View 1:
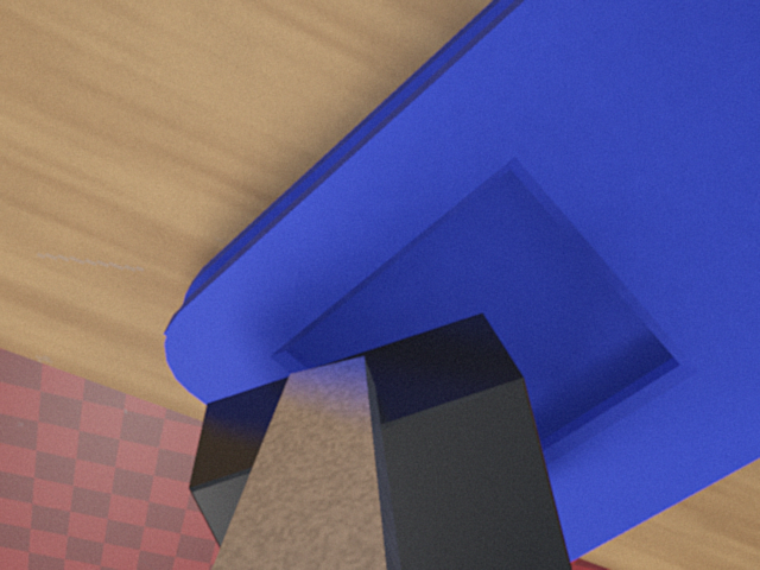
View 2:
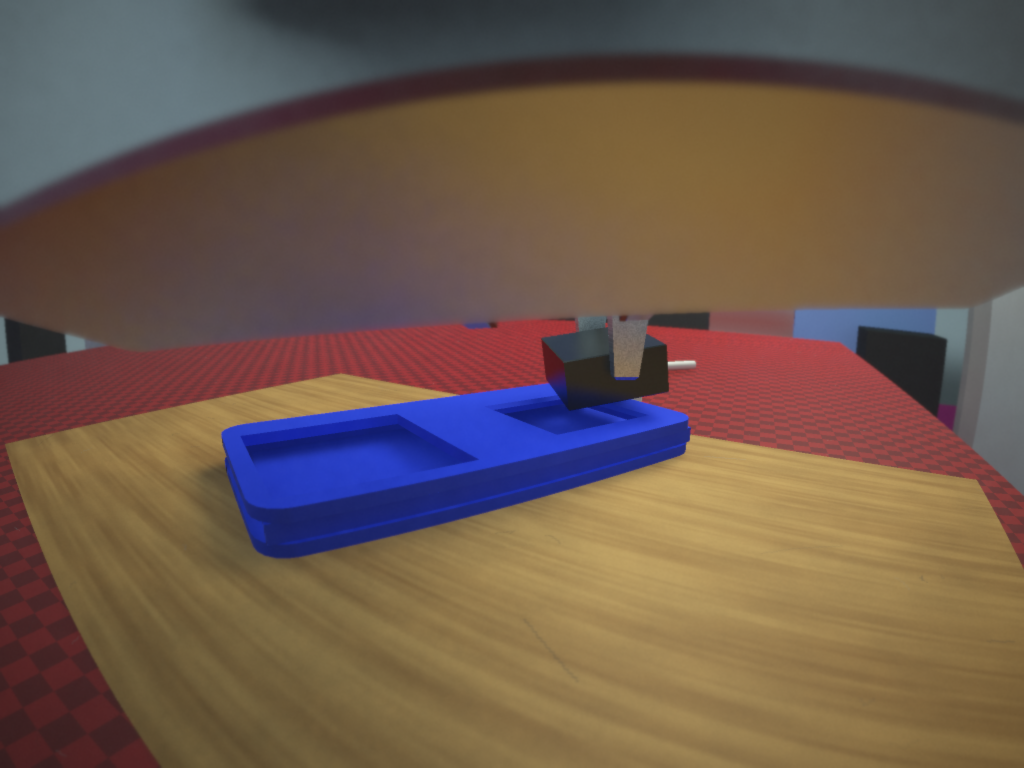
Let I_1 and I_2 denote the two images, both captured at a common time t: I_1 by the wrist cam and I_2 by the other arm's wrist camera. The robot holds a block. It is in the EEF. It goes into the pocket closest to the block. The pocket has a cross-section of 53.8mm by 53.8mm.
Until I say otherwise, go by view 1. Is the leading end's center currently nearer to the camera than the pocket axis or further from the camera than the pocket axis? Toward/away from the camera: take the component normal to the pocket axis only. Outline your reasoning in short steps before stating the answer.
View 1: leading end at (385, 468), pocket at (485, 364)
View 2: leading end at (604, 385), pocket at (565, 410)
Let g be the gap along the axis, d the offset away from view 1's camera, and s the offset to the right in view 1
s ≈ -20.7 mm
In view 1 it looks 15.5 mm out along the axis: 0.6 g + 0.79 d + 0.1 s = 15.5
In view 2 it looks 13.5 mm out along the axis: 0.97 g + 0.25 d - 0.02 s = 13.5
Solving: g = 9.6 mm, d = 14.9 mm
Answer: Further
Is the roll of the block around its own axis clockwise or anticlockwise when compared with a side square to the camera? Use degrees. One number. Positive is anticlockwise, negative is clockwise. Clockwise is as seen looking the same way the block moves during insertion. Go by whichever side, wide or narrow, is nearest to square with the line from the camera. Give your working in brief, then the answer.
Across its leading end, its midline runs from (261, 509) to (510, 427)
Square to the camera, that would run from (256, 497) to (512, 440)
So it's rolled about 7° anticlockwise
Answer: 7
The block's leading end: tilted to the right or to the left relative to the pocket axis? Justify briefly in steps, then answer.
Leading end at (385, 468)
20 mm back along its center line: (401, 543)
If it were straight, that would be at (386, 556)
The difference has a component of 17.2 px to the right
At about 6.11 px/mm, that's 17.2 / 6.11 = 2.8 mm
Its back end leans asin(2.8 / 20) = 8° that way, so its leading end points to the left
Answer: Left
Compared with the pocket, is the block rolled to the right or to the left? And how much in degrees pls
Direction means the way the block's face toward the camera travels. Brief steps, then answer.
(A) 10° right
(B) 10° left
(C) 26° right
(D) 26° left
Across its leading end, its midline runs from (261, 509) to (510, 427)
Matched to the pocket, that would run from (293, 547) to (484, 383)
So it's rolled about 26° to the right
Answer: C
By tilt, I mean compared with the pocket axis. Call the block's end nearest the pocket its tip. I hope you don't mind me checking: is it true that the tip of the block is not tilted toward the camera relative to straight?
Yes
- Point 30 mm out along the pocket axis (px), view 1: (511, 481)
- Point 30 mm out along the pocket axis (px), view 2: (567, 350)
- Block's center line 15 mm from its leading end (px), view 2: (601, 357)
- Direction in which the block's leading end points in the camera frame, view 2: [0.13, 0.94, 0.31]
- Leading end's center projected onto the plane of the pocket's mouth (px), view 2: (603, 404)
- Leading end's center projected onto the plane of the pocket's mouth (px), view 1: (385, 433)
